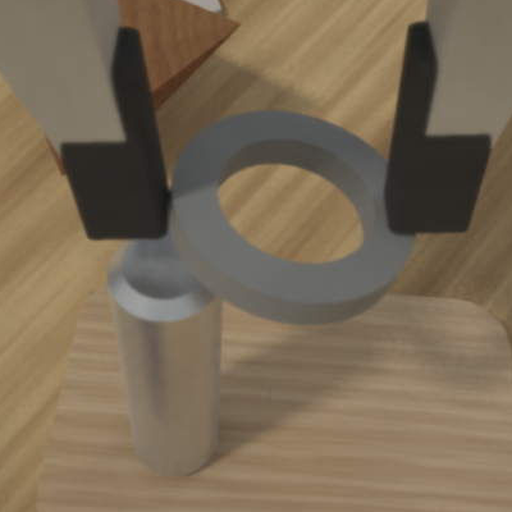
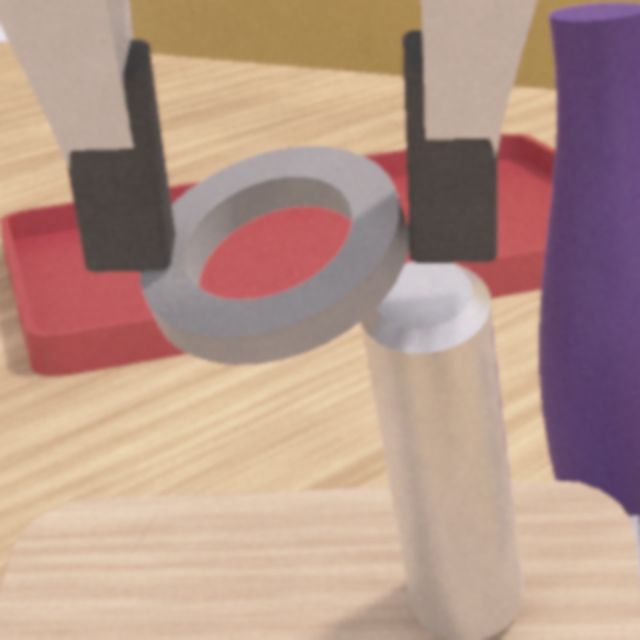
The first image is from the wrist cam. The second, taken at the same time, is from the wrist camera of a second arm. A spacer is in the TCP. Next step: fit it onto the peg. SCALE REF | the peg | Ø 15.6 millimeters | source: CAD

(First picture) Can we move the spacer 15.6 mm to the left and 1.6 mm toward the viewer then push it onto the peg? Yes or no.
No. Swing the spacer's back end 8° to the left, pivoting on its leading end. Then make that move, and push it straight on.
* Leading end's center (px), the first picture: [288, 221]
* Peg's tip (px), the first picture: [165, 262]
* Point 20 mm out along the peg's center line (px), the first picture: [159, 159]
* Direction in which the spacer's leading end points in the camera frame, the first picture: [-0.22, 0.66, 0.71]
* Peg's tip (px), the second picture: [422, 293]
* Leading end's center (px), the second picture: [280, 266]
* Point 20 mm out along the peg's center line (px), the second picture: [403, 160]
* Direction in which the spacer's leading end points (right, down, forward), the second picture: [0.29, 0.77, 0.58]
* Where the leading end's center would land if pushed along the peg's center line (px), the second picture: [290, 314]
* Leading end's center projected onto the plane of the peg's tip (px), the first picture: [283, 256]
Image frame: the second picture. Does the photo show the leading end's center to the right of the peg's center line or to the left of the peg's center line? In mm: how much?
15.7 mm left
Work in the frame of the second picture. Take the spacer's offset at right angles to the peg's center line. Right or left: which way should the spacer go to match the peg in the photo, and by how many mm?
Right, 15.7 mm
